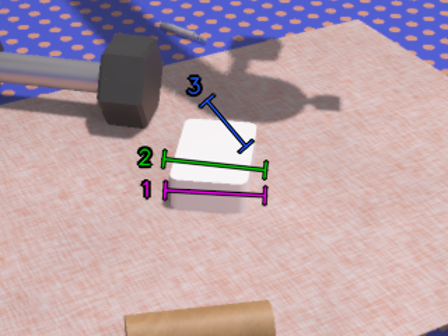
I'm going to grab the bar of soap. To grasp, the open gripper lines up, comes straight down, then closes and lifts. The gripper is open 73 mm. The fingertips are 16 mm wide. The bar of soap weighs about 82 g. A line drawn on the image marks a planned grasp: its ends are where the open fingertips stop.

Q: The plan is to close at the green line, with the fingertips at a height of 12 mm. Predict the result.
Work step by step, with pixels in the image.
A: Open fingertips: (164, 159) and (265, 170)
Way in: clear.
The fingers overlap it by 12 mm from their tips.
Width at the pads: 53 mm
Once gripped, the pads press on it head-on.
Weight: about 82 g
Center of mass: (214, 164), 0 mm horizontally from the middle of where it's gripped
The pads can hold that.
Answer: It's held firmly, and lifts cleanly.
